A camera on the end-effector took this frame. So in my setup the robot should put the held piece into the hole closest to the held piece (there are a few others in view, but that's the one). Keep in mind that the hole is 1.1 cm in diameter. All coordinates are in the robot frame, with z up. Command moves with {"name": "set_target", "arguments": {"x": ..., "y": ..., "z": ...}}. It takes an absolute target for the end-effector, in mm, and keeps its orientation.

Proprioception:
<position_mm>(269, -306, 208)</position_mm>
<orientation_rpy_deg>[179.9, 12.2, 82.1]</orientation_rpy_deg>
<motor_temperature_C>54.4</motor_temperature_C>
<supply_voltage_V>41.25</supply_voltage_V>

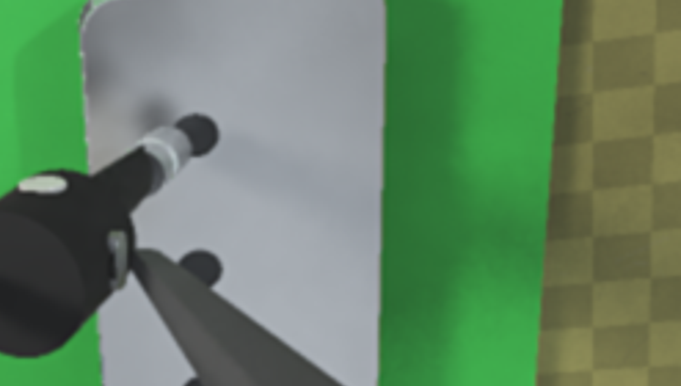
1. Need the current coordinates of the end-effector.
(269, -306, 208)
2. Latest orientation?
[179.9, 12.2, 82.1]
